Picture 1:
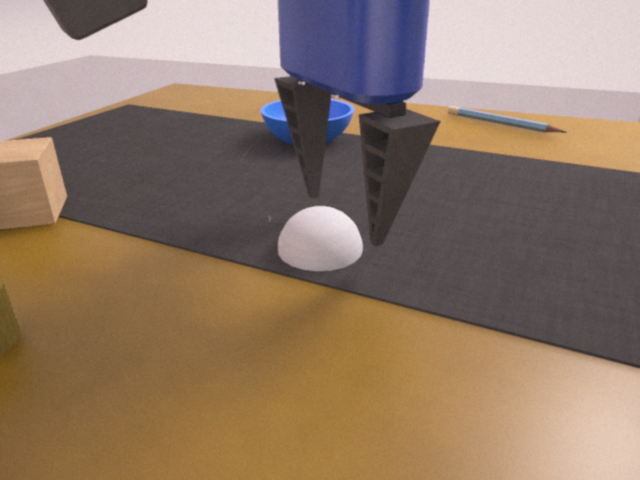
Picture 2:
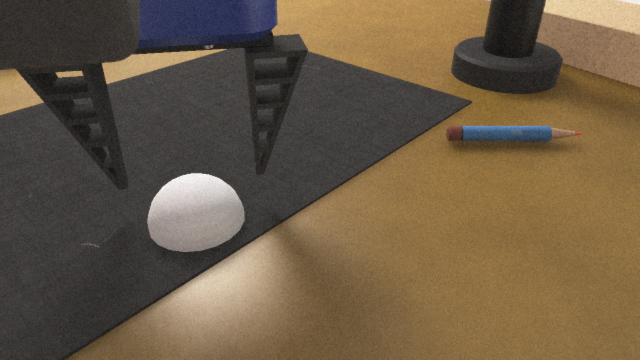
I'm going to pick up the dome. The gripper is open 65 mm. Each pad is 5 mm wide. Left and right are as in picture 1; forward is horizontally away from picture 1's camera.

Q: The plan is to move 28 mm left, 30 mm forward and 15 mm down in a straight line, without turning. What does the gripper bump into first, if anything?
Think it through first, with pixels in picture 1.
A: Path of the gripper's tip: [342, 218] to [295, 219]
Height above the table: 16 mm to 0 mm
After 15 mm, a finger hits the dome at [351, 242].
Answer: The dome
